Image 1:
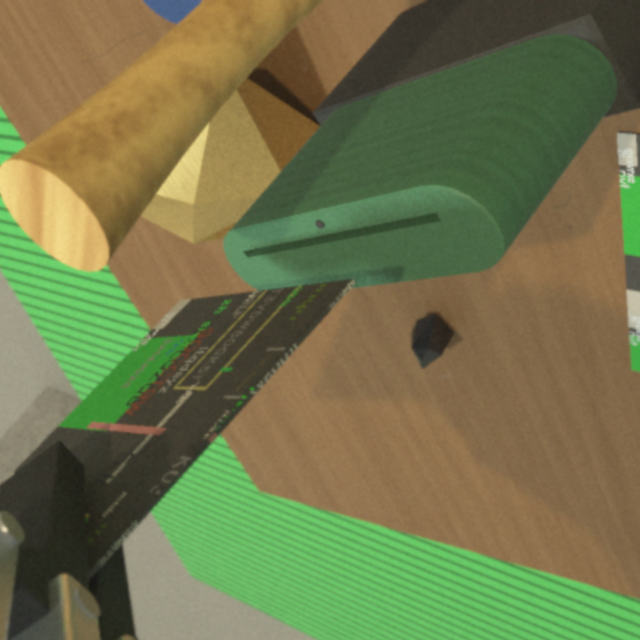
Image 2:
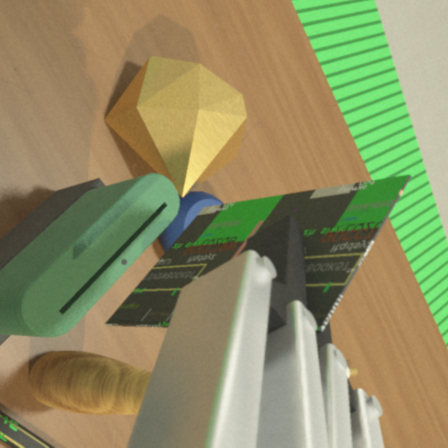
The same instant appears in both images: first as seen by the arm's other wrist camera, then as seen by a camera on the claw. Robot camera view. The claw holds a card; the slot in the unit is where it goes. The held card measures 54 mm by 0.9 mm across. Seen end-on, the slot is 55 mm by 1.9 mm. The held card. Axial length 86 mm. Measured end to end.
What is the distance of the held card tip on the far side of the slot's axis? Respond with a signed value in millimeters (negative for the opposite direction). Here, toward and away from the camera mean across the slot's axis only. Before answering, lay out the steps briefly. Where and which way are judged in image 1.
Image 1: tip at (257, 292), slot at (330, 237)
Image 2: tip at (158, 261), slot at (117, 254)
Let g be the gap along the axis, d the offset away from image 1's camera, and s the offset to the right in image 1
s ≈ -4.2 mm
In image 1 it looks 16.1 mm out along the axis: 0.82 g + 0.57 d + 0.01 s = 16.1
In image 2 it looks 4.1 mm across the axis (down is positive): -0.89 d - 0.45 s = 4.1
Solving: g = 21.4 mm, d = -2.5 mm
Final answer: -2.5
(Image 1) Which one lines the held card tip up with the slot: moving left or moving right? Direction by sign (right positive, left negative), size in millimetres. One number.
4.2
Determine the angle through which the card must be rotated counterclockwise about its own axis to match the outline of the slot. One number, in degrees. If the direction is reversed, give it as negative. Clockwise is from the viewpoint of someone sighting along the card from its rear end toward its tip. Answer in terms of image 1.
-1
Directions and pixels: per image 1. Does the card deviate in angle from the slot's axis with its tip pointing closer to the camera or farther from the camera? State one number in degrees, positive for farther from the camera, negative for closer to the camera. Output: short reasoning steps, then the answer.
Tip at (257, 292)
30 mm back along its center line: (157, 398)
If it were straight, that would be at (164, 404)
The difference has a component of 0.9 px farther from the camera
At about 2.11 px/mm, that's 0.9 / 2.11 = 0.4 mm
Its rear end leans asin(0.4 / 30) = 1° that way, so its tip points closer to the camera
Final answer: -1
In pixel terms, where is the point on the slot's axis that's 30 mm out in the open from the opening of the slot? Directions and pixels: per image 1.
(245, 341)
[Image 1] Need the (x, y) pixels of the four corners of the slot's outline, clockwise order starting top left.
(244, 251), (434, 213), (439, 221), (248, 257)
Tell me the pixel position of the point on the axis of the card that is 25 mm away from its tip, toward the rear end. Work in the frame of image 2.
(207, 258)
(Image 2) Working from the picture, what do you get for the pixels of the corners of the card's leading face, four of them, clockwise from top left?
(201, 209), (202, 211), (109, 322), (107, 320)
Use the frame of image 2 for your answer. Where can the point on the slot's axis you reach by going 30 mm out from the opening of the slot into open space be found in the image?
(164, 248)
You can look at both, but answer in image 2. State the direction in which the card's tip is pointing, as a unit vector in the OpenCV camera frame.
[-0.74, 0.12, 0.67]
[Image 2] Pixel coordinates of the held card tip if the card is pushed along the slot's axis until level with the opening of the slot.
(125, 265)
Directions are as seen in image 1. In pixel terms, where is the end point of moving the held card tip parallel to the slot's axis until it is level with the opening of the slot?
(318, 219)
